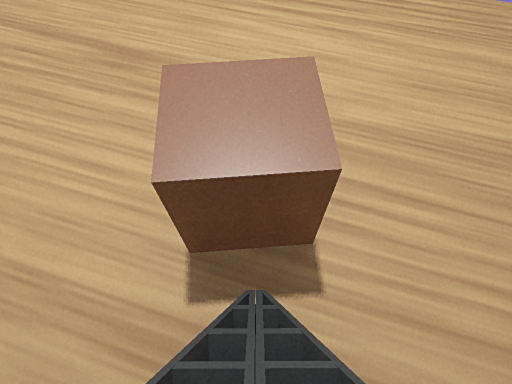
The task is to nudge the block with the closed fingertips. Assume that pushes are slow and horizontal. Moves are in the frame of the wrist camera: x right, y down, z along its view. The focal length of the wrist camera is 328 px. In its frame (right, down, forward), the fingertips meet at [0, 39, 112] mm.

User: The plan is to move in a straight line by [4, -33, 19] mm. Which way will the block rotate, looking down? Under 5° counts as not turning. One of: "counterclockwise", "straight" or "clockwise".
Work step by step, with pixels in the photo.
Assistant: The push goes from [256, 306] to [266, 206].
In the photo, it goes mostly up.
The center of mass is at [245, 164]. Projected to the push's height, it's at [247, 189].
The push's line passes right of the center of mass.
Pushing up, right of the center of mass, turns it counterclockwise.
Answer: counterclockwise
